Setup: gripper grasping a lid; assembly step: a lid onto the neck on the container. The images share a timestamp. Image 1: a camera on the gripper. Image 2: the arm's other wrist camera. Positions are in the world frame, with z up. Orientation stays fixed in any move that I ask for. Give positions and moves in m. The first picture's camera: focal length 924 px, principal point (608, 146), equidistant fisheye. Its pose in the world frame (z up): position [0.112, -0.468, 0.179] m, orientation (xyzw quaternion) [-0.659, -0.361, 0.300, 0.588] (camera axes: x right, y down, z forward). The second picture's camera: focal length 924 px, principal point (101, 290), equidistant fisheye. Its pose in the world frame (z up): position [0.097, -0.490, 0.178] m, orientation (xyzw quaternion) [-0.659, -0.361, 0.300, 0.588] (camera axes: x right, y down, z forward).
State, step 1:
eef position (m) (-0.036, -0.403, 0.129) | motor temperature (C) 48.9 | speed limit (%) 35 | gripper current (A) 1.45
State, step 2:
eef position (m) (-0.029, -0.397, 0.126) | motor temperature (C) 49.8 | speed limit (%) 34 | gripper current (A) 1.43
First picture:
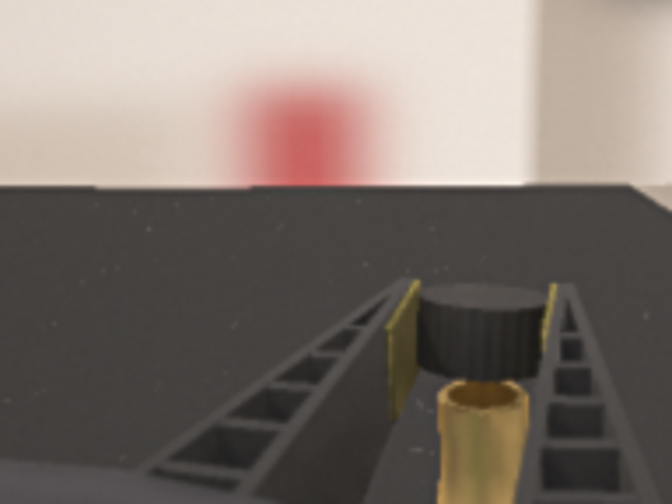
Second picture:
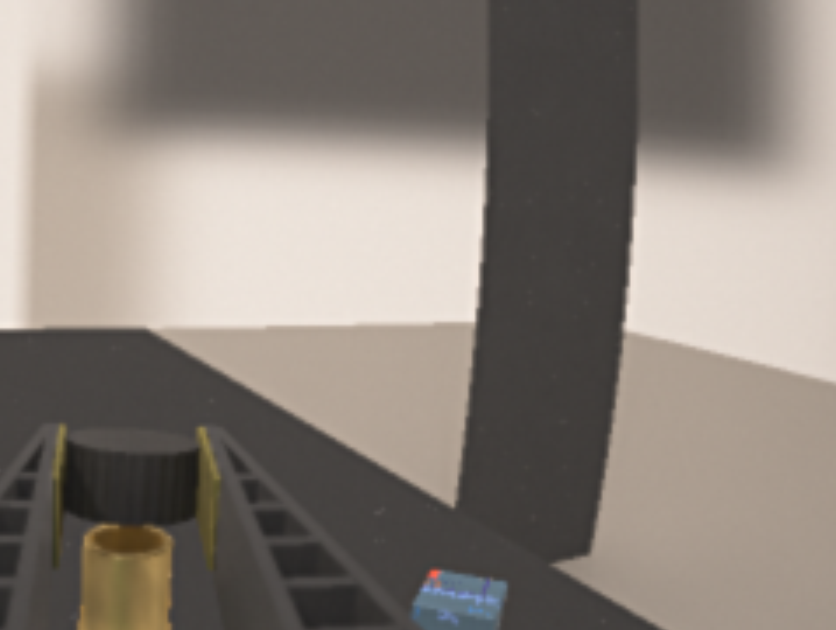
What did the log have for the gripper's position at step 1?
(-0.036, -0.403, 0.129)
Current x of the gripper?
-0.029 m
